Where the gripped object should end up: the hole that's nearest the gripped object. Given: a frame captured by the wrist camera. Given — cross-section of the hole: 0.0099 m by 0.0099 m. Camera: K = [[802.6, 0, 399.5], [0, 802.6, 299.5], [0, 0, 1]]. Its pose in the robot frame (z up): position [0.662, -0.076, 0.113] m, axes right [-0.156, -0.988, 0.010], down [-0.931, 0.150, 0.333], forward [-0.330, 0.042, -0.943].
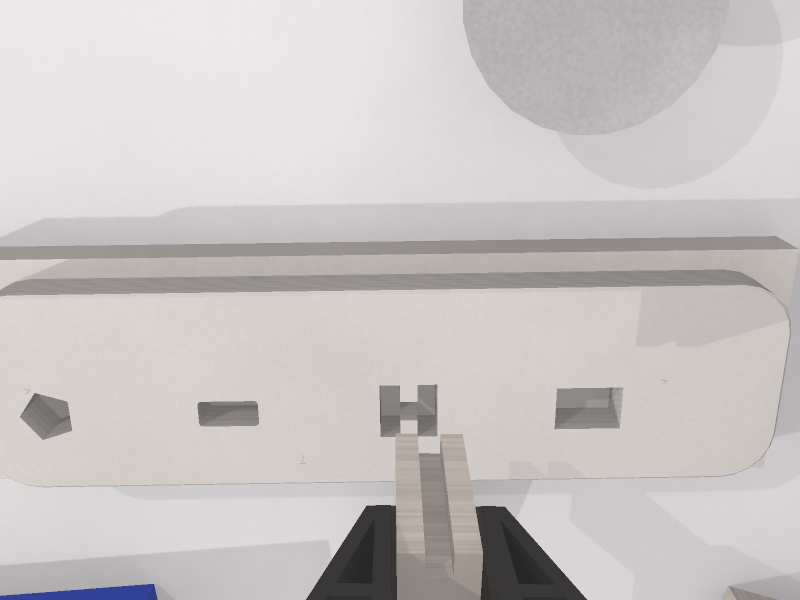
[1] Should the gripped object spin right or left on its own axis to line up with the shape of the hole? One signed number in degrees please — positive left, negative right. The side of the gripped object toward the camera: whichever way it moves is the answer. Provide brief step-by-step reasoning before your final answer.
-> Across its leading end, its midline runs from (394, 462) to (461, 463)
Matched to the hole, that would run from (394, 463) to (461, 462)
So it's rolled about 2° right
Final answer: +2

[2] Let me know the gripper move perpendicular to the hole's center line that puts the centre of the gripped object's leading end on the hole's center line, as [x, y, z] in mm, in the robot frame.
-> [-2.7, 2.8, 0.0]

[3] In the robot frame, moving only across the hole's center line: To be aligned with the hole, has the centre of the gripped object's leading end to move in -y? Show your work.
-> Move right ≈ -2.5 mm, along [-0.09, -1.00, 0.00]
Move away from the camera ≈ 3.0 mm, along [-1.00, 0.09, 0.00]
y: -2.5 × -1.0 + 3.0 × 0.09 = 2.8 mm
Final answer: no

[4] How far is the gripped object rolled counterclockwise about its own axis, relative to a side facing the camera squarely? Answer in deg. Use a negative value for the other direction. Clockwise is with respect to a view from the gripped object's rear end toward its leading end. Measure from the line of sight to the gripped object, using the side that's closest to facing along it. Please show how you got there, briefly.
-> Across its leading end, its midline runs from (394, 462) to (461, 463)
Square to the camera, that would run from (395, 465) to (461, 460)
So it's rolled about 6° clockwise
Final answer: -6

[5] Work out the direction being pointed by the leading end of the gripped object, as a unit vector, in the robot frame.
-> [0.00, 0.00, -1.00]

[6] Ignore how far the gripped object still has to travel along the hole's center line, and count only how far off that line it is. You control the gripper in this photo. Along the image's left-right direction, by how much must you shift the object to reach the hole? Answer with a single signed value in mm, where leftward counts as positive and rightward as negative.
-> +2.5 mm

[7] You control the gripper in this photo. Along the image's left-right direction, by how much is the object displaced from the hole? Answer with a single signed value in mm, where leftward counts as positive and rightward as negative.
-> -2.5 mm

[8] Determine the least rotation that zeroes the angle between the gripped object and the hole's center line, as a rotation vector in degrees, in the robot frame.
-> [0, 0, 0]

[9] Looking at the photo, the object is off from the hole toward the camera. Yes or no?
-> Yes

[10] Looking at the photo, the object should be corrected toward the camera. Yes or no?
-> No

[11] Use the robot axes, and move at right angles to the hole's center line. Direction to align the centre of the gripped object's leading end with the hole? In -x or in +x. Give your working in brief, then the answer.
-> Move right ≈ -2.5 mm, along [-0.09, -1.00, 0.00]
Move away from the camera ≈ 3.0 mm, along [-1.00, 0.09, 0.00]
x: -2.5 × -0.09 + 3.0 × -1.0 = -2.8 mm
Final answer: -x
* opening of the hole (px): (408, 411)
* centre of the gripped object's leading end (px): (428, 463)
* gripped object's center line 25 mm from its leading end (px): (437, 577)
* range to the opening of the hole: 13.9 cm
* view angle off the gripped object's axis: 31°
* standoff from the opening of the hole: 22.2 mm
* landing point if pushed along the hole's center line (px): (422, 394)
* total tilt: 0°
